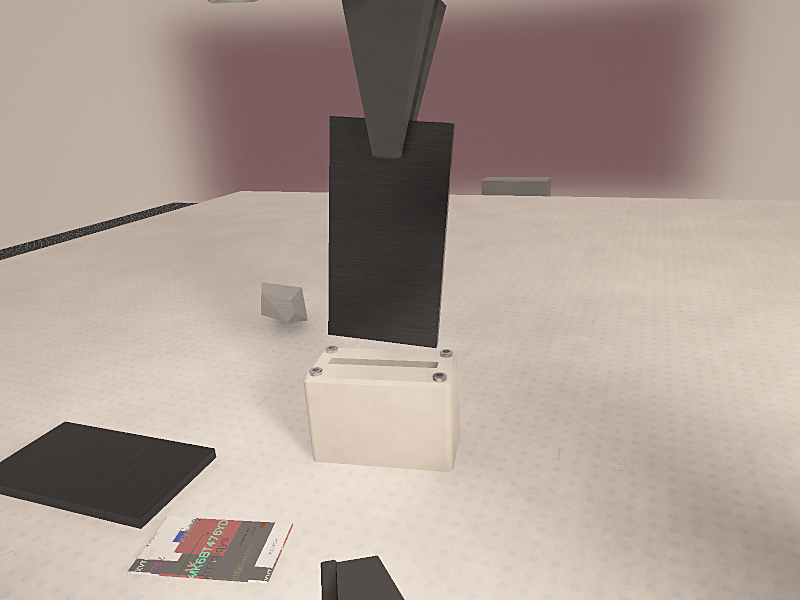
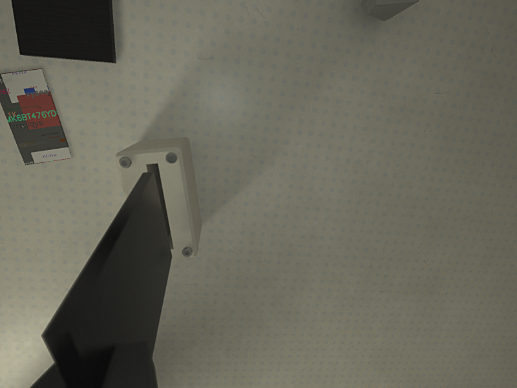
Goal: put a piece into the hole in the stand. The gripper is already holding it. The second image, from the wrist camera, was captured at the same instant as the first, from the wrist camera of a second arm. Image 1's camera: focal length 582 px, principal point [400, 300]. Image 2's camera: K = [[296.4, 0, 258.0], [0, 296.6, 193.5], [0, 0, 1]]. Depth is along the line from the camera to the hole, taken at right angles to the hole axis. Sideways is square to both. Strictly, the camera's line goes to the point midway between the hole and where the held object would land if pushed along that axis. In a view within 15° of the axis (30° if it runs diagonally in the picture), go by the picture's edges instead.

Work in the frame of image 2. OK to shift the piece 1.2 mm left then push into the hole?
Not yet. Swing the piece's tail end 4° left and 4° to the near side, pivoting on its tip. Then make that move, and guide it straight in.
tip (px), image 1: [382, 339]
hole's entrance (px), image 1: [382, 362]
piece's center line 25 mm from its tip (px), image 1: [384, 289]
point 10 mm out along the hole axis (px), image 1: [381, 343]
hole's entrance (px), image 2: [160, 208]
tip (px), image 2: [158, 217]
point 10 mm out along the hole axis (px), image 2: [157, 215]
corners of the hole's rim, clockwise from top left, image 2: [146, 164], [157, 163], [173, 249], [163, 250]
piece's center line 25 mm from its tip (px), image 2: [150, 242]
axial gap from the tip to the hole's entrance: 11.7 mm
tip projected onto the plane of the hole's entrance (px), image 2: [162, 209]
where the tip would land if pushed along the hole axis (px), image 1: [384, 361]
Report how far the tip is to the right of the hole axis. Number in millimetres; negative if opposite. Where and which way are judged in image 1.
0.8
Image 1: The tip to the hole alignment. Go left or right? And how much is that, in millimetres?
0.8 mm left
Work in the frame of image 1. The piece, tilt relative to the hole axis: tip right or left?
left
